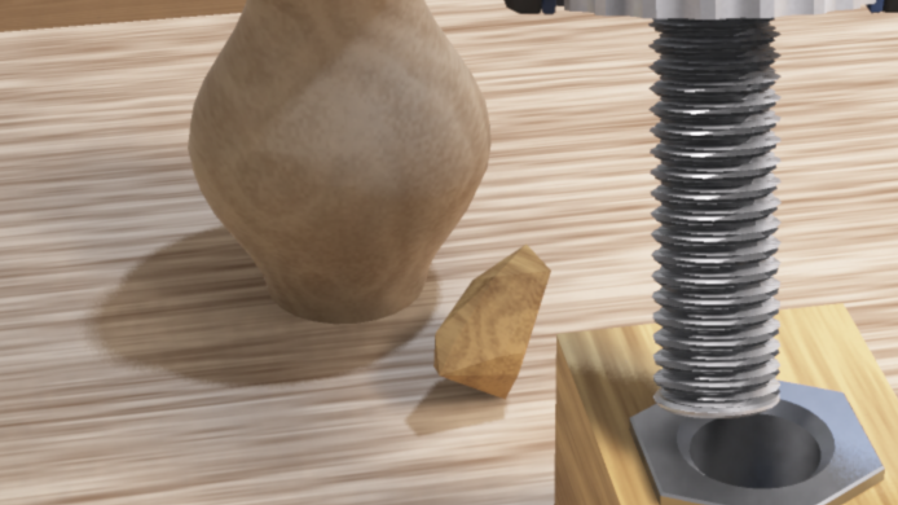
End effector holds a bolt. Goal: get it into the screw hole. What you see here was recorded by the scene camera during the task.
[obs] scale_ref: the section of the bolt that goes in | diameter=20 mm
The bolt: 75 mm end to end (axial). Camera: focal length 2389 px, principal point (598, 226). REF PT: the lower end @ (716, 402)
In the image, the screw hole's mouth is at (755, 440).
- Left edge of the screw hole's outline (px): (689, 436)
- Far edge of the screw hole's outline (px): (757, 402)
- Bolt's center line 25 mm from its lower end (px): (715, 242)
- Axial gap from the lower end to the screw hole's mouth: 5.8 mm
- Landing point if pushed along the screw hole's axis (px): (715, 432)
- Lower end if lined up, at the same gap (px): (757, 409)
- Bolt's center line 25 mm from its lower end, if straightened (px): (724, 263)

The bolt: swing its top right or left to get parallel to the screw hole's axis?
Right

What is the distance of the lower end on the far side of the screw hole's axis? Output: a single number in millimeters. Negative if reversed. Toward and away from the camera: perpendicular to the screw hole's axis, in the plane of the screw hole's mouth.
1.4

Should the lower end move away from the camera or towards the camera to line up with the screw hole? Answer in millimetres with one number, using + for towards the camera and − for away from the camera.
1.4

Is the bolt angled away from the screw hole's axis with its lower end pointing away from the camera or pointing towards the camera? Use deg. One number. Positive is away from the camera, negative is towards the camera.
-19.2

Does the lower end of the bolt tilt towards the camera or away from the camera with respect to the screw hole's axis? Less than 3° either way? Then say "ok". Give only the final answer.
Towards
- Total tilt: 19.5°
